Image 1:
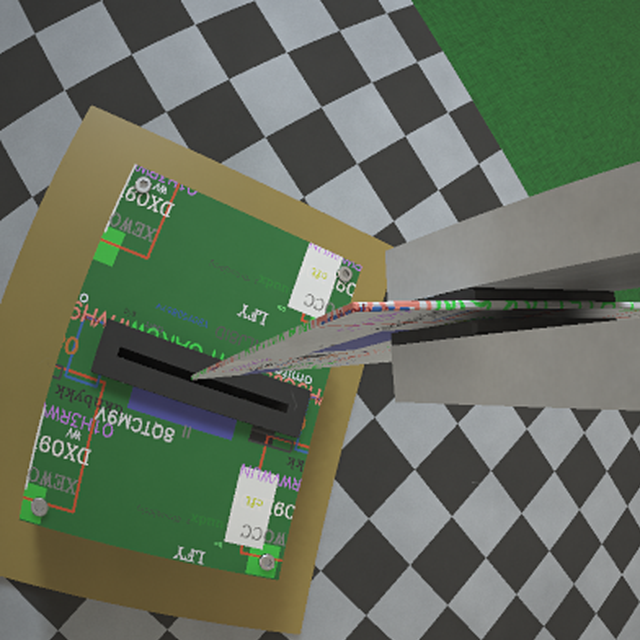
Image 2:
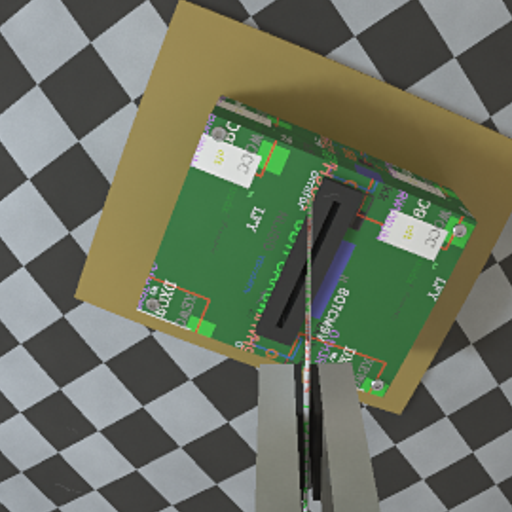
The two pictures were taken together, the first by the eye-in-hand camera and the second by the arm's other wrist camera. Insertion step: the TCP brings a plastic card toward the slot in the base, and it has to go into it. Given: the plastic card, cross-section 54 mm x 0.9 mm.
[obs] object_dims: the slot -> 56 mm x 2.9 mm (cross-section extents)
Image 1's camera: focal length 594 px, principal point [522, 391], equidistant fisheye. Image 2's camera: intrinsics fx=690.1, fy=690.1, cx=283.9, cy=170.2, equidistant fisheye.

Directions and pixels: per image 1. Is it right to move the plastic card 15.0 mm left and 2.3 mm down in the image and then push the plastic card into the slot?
Not yet. Swing the plastic card's tail end 2.3° down in the image, pivoting on its tip. Turn it 22.9° clockwise, as seen from its tail end. Then make that move, and slide it straight in.
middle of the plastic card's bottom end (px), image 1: [302, 367]
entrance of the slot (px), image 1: [205, 381]
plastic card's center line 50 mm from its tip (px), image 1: [408, 341]
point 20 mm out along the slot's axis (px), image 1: [218, 379]
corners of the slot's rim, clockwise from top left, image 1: [119, 346], [289, 404], [286, 413], [116, 356]
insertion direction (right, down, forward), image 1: [-0.66, 0.01, 0.75]
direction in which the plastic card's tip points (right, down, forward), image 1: [-0.66, 0.05, 0.75]
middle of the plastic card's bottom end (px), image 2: [309, 280]
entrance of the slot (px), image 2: [307, 267]
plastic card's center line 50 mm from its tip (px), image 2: [308, 365]
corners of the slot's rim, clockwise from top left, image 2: [333, 200], [341, 203], [282, 328], [275, 326]
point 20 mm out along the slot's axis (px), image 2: [308, 289]
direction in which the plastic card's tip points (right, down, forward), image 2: [0.04, -0.26, 0.96]
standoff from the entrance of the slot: 45.6 mm
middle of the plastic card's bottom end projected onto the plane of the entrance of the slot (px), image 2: [305, 229]
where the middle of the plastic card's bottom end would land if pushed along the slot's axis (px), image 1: [252, 374]
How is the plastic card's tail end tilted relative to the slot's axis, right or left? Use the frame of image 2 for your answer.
left
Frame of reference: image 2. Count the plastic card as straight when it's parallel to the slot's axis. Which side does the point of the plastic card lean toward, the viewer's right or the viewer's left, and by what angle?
The viewer's right, 2.2°
